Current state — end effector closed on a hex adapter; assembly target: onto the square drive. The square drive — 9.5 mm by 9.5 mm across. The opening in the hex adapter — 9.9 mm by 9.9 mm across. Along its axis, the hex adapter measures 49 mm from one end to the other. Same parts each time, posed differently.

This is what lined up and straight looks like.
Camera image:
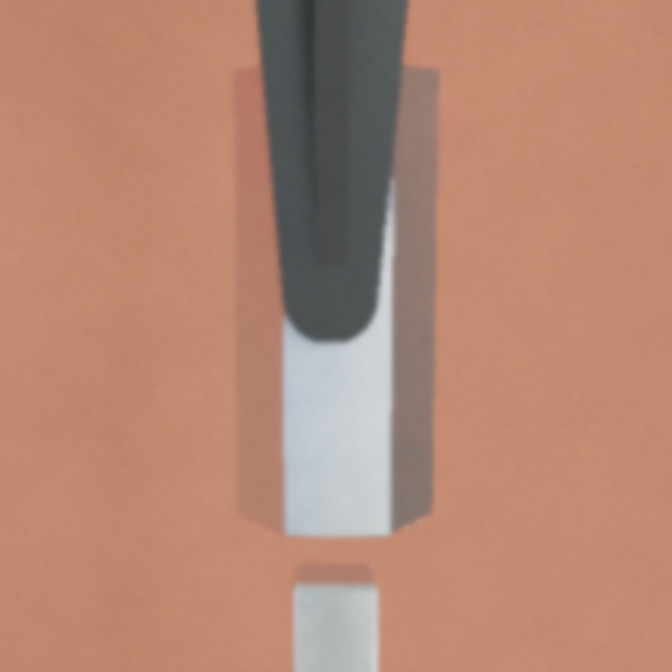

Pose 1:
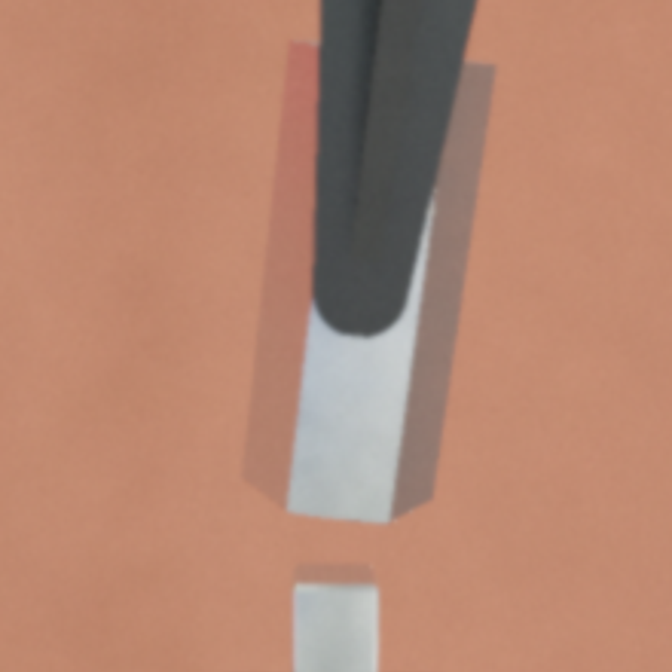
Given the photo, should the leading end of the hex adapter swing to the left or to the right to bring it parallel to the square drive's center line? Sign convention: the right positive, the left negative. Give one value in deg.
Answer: 7
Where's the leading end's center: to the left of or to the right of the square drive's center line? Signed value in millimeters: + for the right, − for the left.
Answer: 0.2
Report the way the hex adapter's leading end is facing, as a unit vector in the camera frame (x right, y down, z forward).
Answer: [-0.11, 0.96, 0.26]

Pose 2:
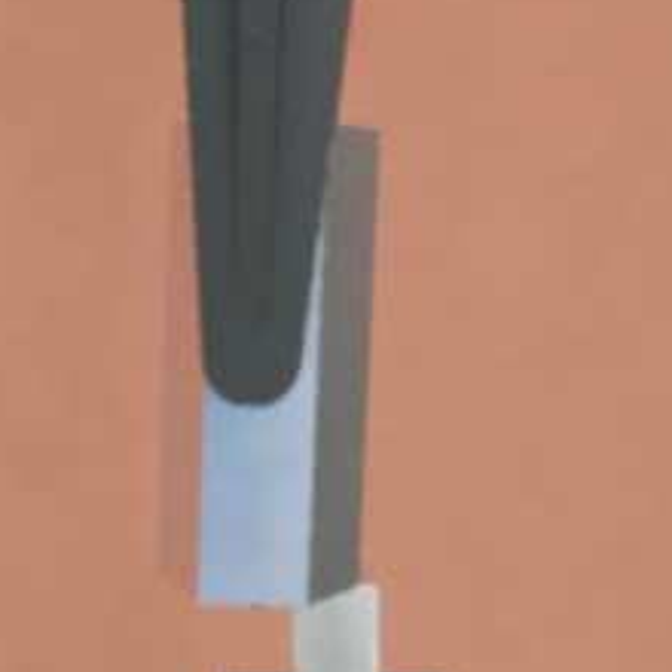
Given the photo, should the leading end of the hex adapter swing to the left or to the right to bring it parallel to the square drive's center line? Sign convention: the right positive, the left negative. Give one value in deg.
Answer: 2
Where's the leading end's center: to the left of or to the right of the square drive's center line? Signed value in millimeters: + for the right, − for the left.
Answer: -8.5
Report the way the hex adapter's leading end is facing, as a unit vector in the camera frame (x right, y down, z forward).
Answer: [-0.04, 0.99, 0.12]

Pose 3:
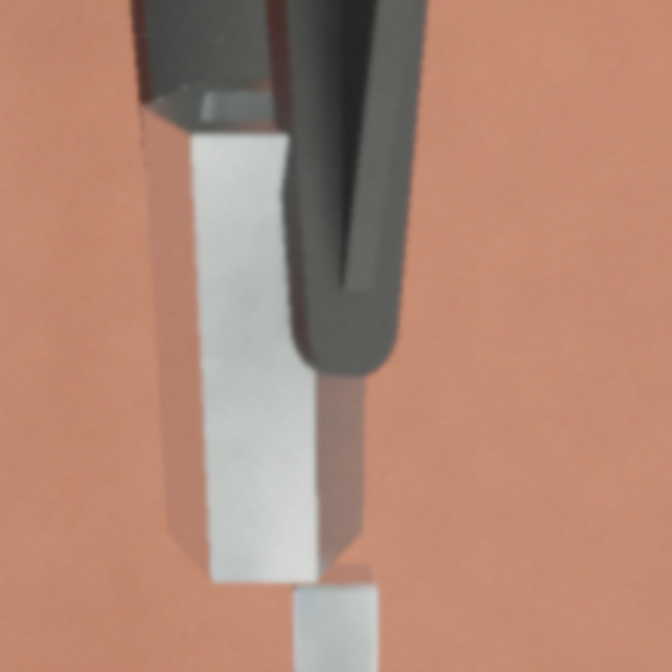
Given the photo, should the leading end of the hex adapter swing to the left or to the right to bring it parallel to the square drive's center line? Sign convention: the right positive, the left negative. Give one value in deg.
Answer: -1
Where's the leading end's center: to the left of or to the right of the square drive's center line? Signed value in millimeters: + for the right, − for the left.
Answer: -7.7
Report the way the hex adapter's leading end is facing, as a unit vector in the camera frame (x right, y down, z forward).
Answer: [0.01, 0.89, 0.46]

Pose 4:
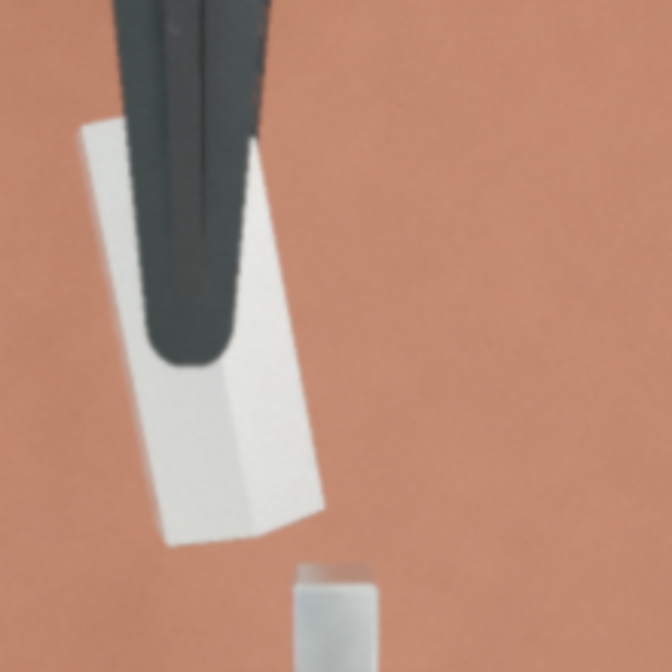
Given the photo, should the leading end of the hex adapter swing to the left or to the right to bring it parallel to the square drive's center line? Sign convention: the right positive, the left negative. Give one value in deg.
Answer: -11
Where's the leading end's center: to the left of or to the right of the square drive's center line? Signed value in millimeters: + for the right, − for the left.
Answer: -11.2
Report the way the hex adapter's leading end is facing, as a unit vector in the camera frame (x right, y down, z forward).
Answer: [0.18, 0.97, 0.14]

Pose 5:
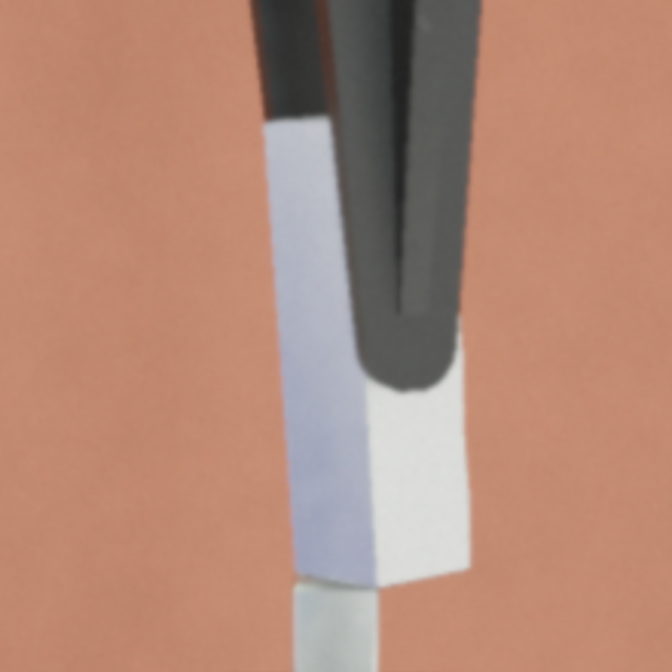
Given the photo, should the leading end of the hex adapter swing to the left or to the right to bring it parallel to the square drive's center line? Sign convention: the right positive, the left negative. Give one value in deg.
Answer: -4
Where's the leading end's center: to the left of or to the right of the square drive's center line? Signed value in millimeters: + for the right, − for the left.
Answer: 5.7
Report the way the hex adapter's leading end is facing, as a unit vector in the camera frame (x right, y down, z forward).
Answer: [0.07, 0.98, 0.21]

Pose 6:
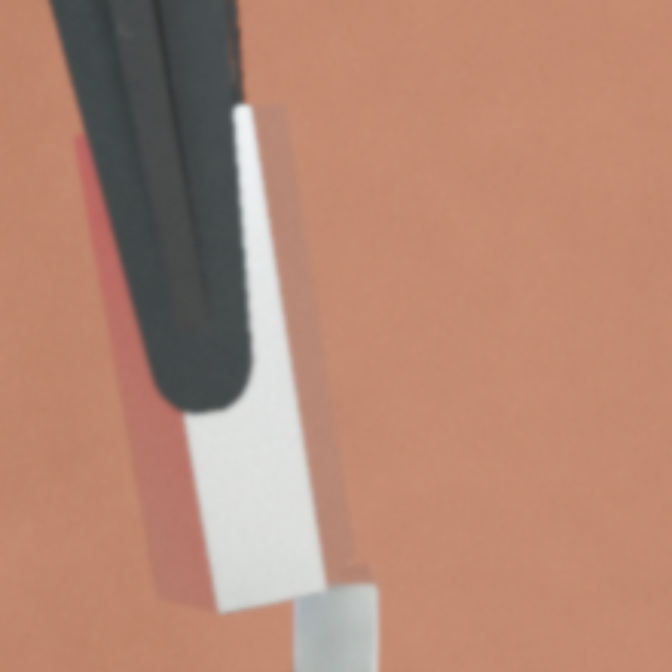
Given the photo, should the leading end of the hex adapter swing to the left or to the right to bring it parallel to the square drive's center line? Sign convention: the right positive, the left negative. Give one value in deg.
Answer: -9
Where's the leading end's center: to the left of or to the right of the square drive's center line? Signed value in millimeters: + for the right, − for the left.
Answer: -8.4
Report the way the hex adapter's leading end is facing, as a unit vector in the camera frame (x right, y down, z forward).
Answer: [0.15, 0.97, 0.17]
